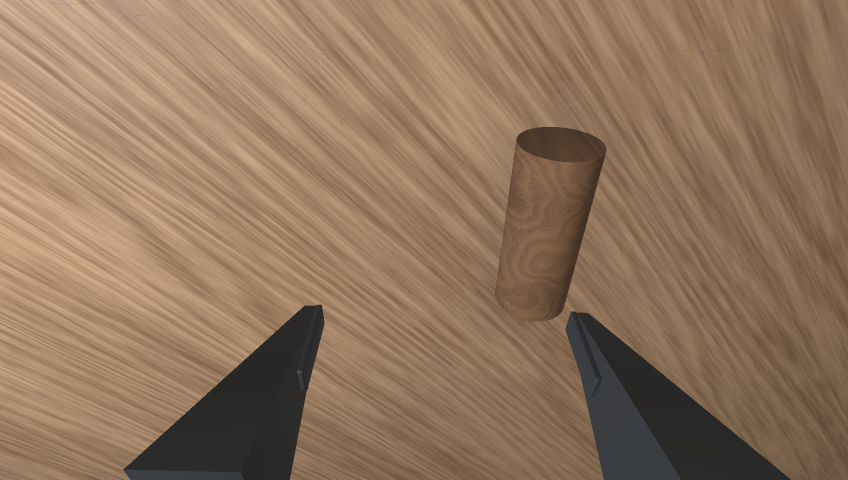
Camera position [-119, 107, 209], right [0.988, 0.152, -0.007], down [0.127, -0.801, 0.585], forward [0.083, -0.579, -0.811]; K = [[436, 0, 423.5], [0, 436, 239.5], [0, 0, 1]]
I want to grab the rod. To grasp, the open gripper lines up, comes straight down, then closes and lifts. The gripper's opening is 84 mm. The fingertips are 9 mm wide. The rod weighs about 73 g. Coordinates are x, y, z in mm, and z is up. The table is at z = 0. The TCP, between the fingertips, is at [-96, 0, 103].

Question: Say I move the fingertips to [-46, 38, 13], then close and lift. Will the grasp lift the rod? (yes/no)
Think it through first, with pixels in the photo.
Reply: Open fingertips: [468, 130] and [646, 136]
Their height above the table: 13 mm
Way in: clear.
The fingers overlap it by 27 mm from their tips.
Width at the pads: 39 mm
Once gripped, the pads press on it head-on.
Weight: about 73 g
Center of mass: [543, 229], 48 mm horizontally from the middle of where it's gripped
The pads can hold that.
Answer: yes

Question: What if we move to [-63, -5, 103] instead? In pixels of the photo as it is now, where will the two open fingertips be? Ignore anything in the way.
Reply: [417, 334] and [651, 340]

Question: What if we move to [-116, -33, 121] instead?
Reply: [253, 410] and [493, 416]
